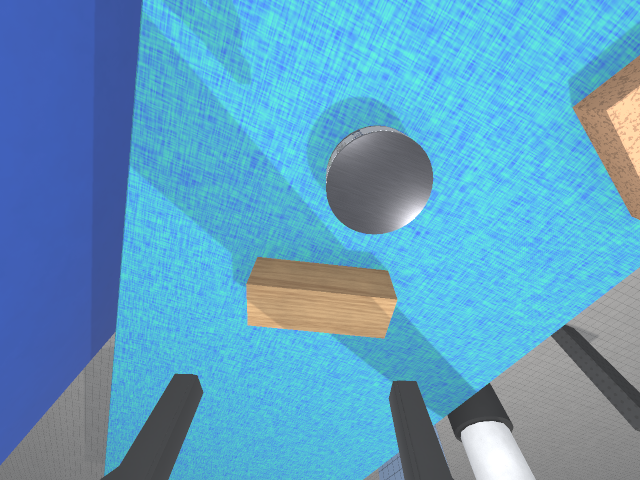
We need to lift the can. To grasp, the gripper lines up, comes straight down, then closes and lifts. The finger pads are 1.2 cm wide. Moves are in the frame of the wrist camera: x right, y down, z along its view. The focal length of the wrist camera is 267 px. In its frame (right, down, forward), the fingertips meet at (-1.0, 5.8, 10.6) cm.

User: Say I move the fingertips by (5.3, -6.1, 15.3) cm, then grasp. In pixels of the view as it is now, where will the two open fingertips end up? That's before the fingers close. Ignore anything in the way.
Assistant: (325, 236) and (403, 237)

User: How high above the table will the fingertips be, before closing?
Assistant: 1.7 cm

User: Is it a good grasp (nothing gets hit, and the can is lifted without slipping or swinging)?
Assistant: No

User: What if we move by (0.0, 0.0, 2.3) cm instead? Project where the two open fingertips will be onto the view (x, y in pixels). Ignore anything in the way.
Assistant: (222, 358) and (377, 362)

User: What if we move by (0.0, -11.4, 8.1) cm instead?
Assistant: (252, 158) and (359, 160)

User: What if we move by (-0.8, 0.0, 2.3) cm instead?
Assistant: (206, 358) and (361, 362)
